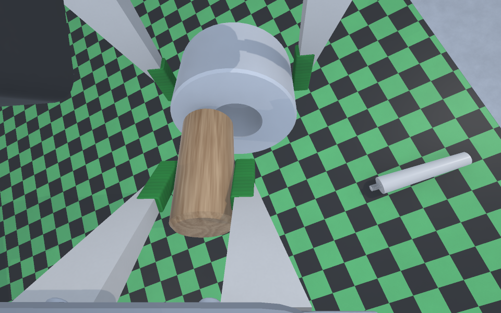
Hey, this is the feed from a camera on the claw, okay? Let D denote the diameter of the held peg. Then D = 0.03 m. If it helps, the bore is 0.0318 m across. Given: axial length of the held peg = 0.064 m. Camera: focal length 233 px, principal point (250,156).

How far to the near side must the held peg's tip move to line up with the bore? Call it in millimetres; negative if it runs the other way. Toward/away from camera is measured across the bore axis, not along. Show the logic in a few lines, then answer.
Leading end at (208,124), bore at (236,122)
Gap along the axis ≈ 1.6 mm
Pushed straight in, it lands at (208,122)
Its miss has a component of 3.4 px to the far side
Scale that way ≈ 1.05 px/mm
Offset = 3.4 / 1.05 = 3.2 mm
=> 3.2
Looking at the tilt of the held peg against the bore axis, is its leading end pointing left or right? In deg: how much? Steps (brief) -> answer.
Leading end at (208,124)
50 mm back along its center line: (204,199)
If it were straight, that would be at (199,202)
The difference has a component of 5.6 px right
At about 2.06 px/mm, that's 5.6 / 2.06 = 2.7 mm
Its tail end leans asin(2.7 / 50) = 3° that way, so its leading end points left
=> Left, 3°
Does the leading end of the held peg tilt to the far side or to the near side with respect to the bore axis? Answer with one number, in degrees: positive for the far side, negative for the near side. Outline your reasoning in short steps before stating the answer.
If it were straight, the held peg would be seen about 51° from end-on
It's seen about 46° from end-on
Its tail end leans 51 - 46 = 5° to the near side, so its leading end points to the far side
=> 5
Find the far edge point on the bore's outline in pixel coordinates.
(234,137)
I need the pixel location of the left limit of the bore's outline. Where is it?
(210,119)
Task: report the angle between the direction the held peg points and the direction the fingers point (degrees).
23°
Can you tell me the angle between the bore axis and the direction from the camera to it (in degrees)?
50°
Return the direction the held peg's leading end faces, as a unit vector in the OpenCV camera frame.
[-0.07, -0.81, 0.58]
